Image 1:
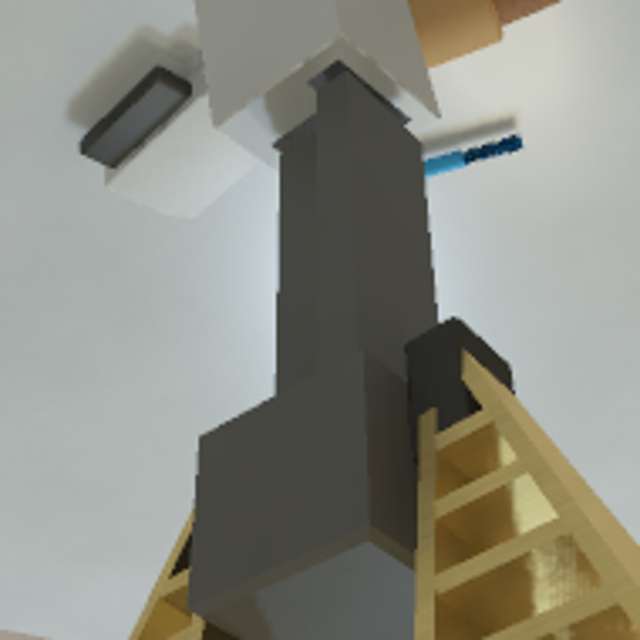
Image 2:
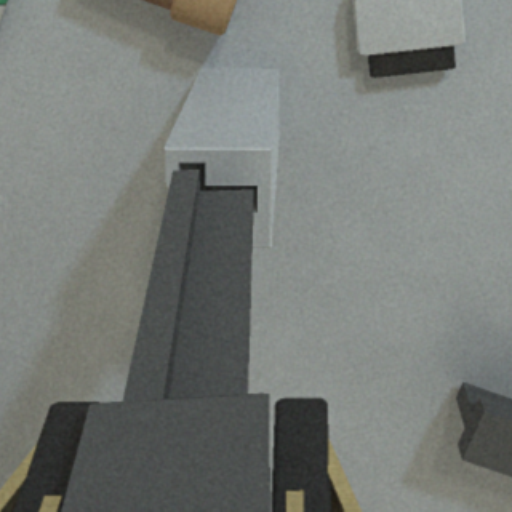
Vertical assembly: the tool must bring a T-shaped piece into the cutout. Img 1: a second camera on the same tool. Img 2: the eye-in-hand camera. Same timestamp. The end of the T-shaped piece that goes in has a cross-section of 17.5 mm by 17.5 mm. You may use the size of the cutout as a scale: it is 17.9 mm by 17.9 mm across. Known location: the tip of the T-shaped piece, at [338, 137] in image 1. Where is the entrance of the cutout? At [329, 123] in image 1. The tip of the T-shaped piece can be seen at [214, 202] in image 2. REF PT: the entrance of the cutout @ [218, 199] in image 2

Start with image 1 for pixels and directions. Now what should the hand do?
Swing the T-shaped piece's back end 7.3° to the right and 7.1° away from the viewer, pivoting on its tip. Move the T-shaped piece 0.8 mm to the left. Then guide it straight in.
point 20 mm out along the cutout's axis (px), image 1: [352, 225]
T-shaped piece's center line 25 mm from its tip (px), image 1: [341, 259]
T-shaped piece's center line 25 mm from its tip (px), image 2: [203, 292]
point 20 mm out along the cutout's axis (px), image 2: [205, 251]
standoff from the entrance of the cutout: 2.8 mm
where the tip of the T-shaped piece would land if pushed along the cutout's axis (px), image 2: [215, 196]
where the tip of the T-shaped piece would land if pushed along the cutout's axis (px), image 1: [335, 124]
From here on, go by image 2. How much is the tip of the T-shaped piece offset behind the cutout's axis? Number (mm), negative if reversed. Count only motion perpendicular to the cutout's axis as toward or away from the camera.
-0.6
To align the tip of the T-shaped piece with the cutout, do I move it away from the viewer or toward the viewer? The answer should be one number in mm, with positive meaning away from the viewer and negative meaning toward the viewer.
0.6
